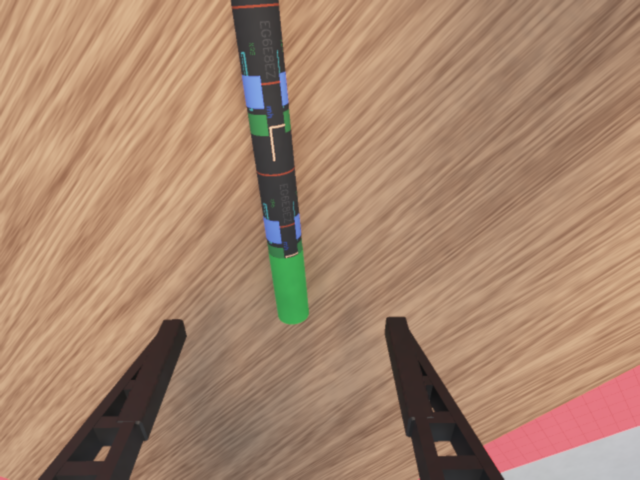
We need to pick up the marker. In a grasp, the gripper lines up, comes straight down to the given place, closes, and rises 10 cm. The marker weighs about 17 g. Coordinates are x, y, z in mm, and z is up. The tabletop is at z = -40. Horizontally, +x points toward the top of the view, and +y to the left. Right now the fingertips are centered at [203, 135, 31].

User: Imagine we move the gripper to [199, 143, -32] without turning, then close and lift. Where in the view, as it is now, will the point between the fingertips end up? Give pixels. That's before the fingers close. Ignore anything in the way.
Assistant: [275, 235]

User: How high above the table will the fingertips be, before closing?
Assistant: 8 mm

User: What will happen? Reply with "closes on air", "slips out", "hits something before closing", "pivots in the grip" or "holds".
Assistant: holds
